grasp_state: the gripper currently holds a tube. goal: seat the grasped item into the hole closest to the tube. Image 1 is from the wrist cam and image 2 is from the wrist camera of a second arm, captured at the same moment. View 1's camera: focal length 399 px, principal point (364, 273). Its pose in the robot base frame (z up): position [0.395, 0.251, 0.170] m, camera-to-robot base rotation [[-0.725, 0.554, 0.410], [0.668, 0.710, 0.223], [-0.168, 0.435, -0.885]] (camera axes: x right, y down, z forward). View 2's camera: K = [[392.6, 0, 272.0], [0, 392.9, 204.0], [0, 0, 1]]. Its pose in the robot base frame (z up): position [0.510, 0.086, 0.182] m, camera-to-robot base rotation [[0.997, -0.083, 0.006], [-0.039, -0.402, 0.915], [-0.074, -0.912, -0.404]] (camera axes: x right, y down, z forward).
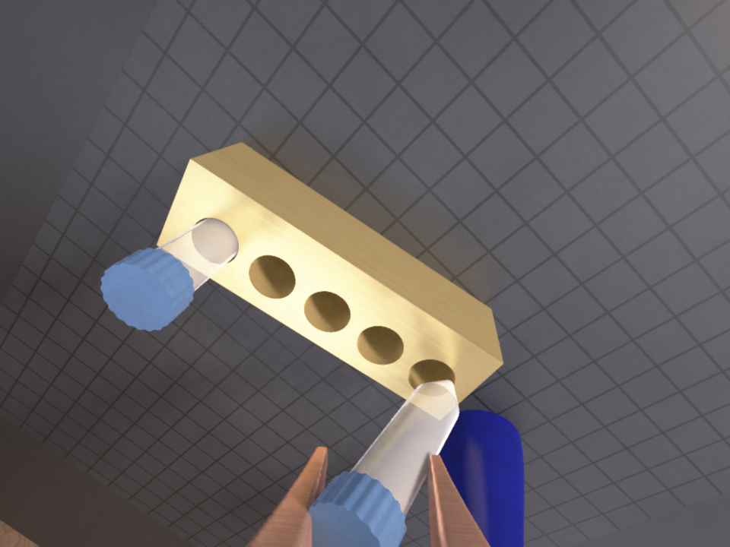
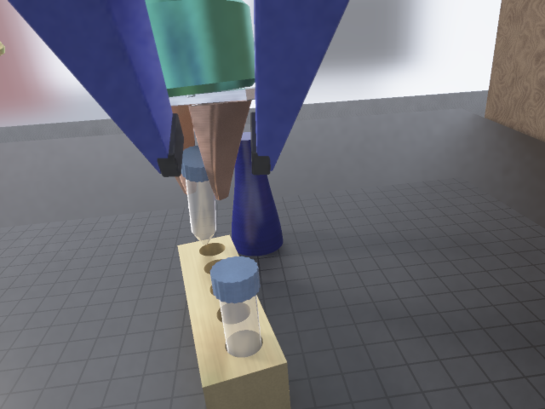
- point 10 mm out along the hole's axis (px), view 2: (210, 237)
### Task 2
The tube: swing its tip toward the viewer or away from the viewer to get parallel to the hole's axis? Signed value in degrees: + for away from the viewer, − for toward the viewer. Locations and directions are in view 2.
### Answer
-22
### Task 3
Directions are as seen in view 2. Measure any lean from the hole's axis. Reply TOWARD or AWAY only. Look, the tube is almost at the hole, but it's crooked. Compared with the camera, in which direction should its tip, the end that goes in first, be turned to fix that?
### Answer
TOWARD
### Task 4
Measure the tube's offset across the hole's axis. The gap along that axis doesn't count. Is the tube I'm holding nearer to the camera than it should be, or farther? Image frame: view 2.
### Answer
It's farther than it should be.
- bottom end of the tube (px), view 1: (448, 385)
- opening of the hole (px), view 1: (431, 378)
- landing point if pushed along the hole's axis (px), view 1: (447, 379)
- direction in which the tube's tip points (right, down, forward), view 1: [0.48, -0.22, 0.85]
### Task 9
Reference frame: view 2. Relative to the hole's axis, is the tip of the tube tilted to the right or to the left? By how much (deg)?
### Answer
left, 3 degrees
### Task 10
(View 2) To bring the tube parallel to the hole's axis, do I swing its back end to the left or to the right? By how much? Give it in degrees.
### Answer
left, 3 degrees
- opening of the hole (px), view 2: (212, 249)
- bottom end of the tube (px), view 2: (205, 242)
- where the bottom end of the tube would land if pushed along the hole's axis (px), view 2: (205, 247)
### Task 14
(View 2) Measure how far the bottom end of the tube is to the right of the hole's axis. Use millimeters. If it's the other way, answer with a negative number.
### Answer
-4
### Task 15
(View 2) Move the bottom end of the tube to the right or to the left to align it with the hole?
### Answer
right
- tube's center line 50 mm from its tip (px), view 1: (395, 464)
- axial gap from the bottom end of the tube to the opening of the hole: 3 mm
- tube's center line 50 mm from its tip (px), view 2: (201, 192)
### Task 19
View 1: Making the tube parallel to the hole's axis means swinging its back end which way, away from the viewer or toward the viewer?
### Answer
away
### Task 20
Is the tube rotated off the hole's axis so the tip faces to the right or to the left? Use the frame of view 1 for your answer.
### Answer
right
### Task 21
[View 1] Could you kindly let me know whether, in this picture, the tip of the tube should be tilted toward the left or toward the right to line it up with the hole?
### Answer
The tip should be tilted toward the left.
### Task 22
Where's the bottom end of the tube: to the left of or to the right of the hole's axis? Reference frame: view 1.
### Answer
right
